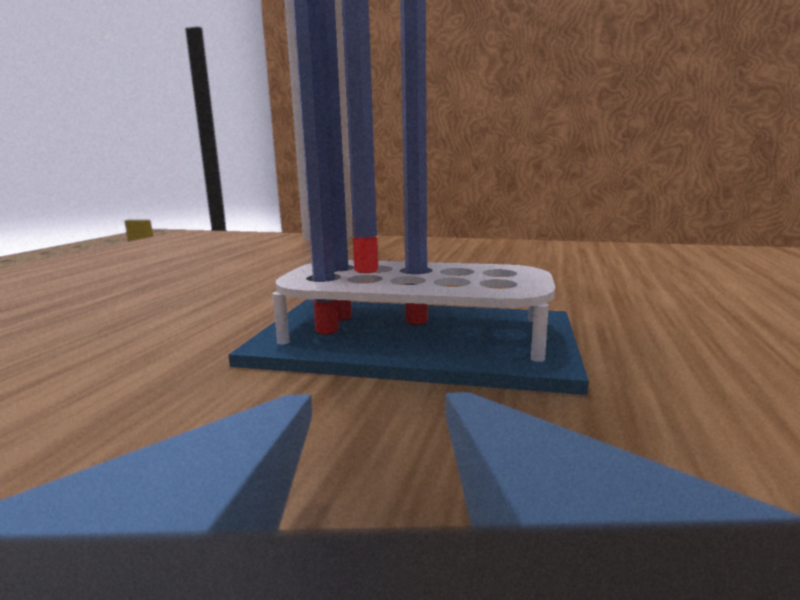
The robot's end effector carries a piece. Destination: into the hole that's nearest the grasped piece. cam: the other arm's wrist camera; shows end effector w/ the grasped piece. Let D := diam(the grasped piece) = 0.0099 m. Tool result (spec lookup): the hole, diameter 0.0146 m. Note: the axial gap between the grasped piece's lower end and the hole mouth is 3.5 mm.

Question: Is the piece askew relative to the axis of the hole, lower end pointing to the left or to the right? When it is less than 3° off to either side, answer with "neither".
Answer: neither

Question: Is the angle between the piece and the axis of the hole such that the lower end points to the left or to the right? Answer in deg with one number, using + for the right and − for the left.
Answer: 0

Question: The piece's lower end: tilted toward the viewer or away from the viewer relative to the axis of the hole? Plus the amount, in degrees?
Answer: 0°

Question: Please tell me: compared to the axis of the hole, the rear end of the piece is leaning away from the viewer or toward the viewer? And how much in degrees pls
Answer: 0°

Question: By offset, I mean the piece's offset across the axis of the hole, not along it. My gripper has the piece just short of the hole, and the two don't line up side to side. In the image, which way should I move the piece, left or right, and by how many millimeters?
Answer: Left, 0.8 mm

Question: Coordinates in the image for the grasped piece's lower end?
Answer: (366,271)

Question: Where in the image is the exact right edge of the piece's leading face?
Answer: (376,271)

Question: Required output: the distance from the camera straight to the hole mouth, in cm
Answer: 20.1 cm

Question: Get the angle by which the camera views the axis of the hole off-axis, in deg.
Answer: 76

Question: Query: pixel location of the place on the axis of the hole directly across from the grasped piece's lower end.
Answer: (364,270)

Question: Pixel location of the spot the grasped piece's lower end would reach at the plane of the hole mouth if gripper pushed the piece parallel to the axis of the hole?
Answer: (366,279)

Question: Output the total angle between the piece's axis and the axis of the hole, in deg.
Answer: 0
